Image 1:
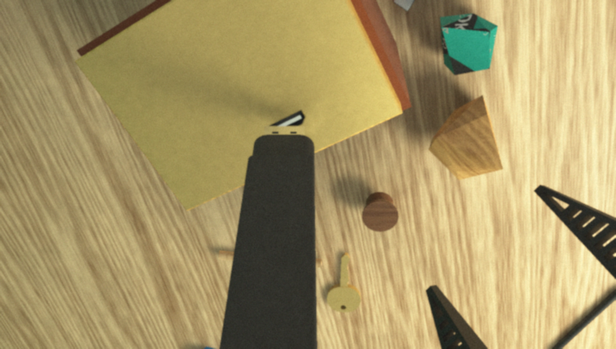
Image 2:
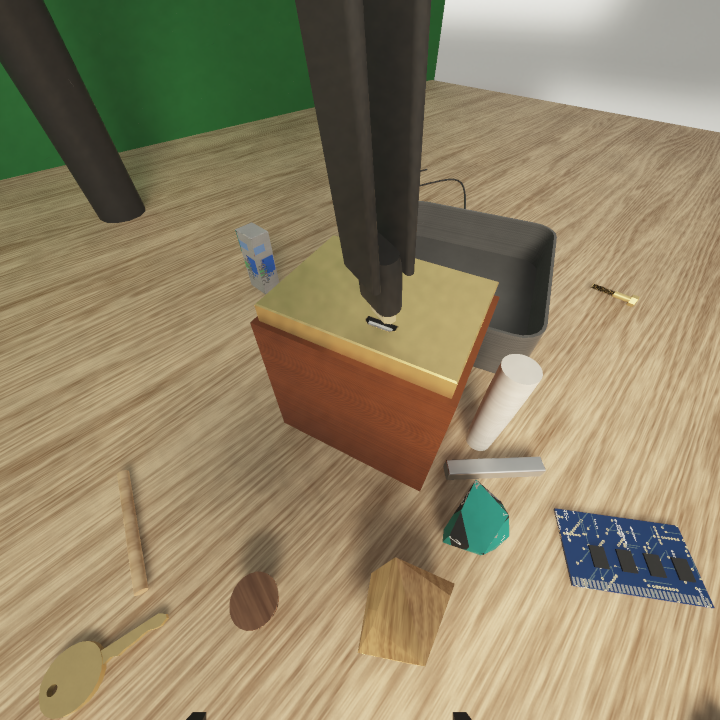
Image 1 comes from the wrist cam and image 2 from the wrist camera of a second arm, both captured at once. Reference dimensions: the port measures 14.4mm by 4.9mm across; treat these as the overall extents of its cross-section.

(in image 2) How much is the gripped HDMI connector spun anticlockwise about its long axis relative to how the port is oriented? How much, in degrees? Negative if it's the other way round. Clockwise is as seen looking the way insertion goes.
-29
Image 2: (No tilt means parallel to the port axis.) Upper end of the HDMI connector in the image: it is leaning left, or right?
left
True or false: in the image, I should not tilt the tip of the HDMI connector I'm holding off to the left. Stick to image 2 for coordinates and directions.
False
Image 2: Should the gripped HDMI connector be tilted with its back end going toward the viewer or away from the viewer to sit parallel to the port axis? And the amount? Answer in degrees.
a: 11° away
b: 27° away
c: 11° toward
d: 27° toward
a
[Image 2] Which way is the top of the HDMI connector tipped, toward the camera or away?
toward
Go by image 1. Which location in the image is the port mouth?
(287, 123)
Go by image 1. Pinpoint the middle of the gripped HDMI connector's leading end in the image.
(285, 131)
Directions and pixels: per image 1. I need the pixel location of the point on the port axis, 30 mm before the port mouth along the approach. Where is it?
(274, 161)
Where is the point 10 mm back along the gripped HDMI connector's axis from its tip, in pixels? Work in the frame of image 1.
(283, 147)
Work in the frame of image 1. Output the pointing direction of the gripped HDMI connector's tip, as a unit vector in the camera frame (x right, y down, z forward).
[0.00, -0.63, 0.77]
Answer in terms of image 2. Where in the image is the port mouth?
(380, 324)
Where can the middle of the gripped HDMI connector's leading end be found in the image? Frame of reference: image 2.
(381, 313)
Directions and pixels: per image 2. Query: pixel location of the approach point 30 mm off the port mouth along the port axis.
(385, 263)
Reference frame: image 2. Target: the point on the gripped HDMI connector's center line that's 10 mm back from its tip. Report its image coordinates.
(380, 297)
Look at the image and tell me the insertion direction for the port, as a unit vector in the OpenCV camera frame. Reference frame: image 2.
[-0.01, 0.65, 0.76]
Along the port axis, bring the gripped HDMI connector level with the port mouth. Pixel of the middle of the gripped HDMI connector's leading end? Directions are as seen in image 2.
(380, 324)
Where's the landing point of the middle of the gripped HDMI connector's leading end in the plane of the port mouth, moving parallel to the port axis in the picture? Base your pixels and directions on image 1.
(287, 124)
